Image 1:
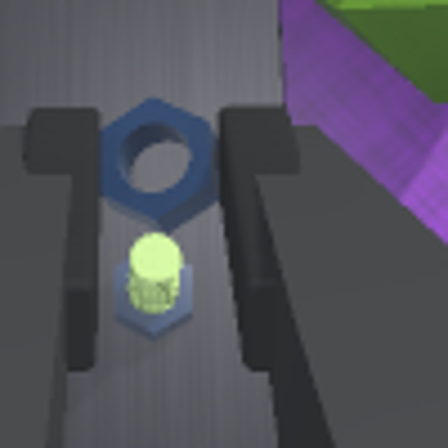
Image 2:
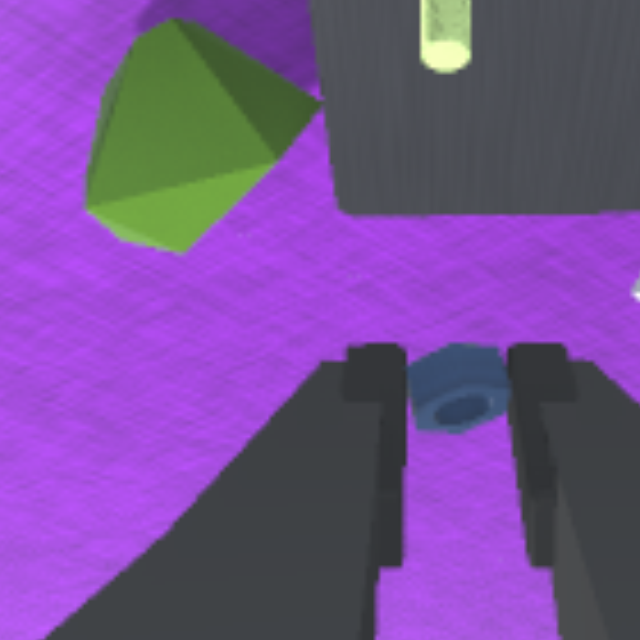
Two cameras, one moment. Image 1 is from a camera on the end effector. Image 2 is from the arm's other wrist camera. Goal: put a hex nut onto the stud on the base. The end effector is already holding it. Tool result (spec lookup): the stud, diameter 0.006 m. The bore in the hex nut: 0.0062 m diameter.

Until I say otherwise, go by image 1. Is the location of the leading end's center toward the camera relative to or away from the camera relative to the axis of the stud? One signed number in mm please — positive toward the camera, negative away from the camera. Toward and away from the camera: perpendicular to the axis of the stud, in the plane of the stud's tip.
4.6
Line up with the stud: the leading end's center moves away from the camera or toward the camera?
away
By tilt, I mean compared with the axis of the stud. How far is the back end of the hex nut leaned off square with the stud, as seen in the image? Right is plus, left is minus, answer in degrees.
-12.8°
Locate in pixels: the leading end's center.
(165, 175)
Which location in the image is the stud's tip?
(155, 257)
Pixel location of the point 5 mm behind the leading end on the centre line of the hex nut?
(153, 157)
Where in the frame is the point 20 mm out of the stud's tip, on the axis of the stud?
(159, 204)
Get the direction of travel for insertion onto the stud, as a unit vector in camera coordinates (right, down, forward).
[0.01, 0.32, 0.95]
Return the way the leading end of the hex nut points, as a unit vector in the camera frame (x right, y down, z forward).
[0.23, 0.30, 0.93]
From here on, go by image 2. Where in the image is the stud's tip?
(445, 56)
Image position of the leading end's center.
(451, 366)
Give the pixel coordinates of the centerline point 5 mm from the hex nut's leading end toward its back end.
(462, 409)
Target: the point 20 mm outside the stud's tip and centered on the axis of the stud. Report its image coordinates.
(447, 200)
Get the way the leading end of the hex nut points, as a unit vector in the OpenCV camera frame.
[-0.22, -0.88, 0.42]
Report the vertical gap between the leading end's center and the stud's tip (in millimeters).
43.0 mm
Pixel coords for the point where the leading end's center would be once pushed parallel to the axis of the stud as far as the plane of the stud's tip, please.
(447, 30)
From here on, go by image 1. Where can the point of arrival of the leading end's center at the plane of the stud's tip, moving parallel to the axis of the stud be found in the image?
(155, 297)
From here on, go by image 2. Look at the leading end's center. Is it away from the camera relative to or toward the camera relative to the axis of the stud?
toward
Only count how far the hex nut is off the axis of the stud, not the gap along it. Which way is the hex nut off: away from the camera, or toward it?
toward
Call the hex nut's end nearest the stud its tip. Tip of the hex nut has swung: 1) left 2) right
1
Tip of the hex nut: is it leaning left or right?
Left.
